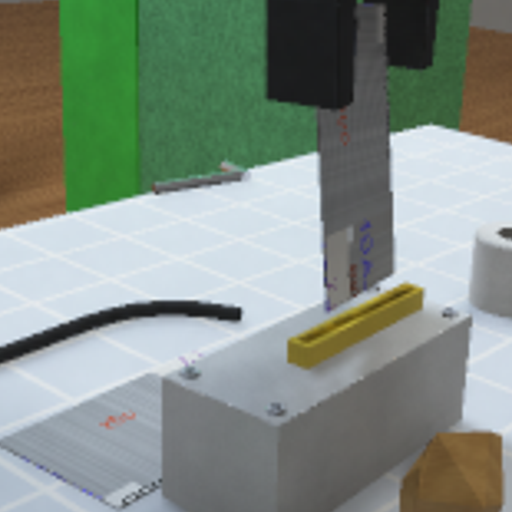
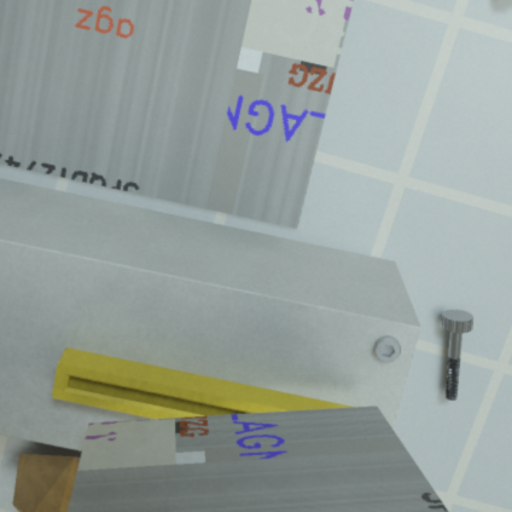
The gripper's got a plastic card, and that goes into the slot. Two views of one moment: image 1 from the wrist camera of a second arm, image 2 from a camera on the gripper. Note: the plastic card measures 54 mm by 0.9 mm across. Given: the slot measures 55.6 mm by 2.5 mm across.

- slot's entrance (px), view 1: [360, 312]
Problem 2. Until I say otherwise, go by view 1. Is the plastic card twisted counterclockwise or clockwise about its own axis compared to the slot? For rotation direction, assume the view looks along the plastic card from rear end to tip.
counterclockwise
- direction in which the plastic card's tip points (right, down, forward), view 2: [-0.08, -0.10, 0.99]
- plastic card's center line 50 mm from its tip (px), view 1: [356, 127]
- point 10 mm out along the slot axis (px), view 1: [362, 281]
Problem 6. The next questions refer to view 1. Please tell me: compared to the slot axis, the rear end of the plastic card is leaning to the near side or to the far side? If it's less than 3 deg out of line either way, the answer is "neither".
far side
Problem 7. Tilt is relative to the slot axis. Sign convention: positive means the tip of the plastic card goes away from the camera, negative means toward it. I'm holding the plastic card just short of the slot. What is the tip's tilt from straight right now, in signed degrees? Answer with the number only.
-9
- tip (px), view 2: [234, 416]
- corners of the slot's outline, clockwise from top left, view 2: [68, 377], [351, 435], [348, 446], [66, 388]
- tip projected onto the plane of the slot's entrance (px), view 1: [362, 305]
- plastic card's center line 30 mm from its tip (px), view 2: [249, 484]
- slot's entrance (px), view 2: [209, 412]
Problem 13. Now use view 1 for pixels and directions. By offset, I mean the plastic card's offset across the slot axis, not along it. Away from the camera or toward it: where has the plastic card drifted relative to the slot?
Away from it
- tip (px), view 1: [363, 291]
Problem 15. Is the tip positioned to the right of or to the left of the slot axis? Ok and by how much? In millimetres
right, 0.3 mm
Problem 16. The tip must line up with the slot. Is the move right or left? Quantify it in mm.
left, 0.3 mm
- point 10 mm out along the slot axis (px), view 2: [205, 439]
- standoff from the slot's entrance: 4.5 mm
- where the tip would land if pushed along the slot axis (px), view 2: [235, 404]
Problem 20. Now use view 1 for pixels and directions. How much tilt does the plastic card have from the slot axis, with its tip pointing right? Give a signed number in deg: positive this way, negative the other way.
+6
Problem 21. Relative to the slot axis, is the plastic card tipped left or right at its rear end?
left
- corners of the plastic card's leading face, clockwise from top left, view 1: [327, 311], [391, 274], [393, 274], [330, 311]
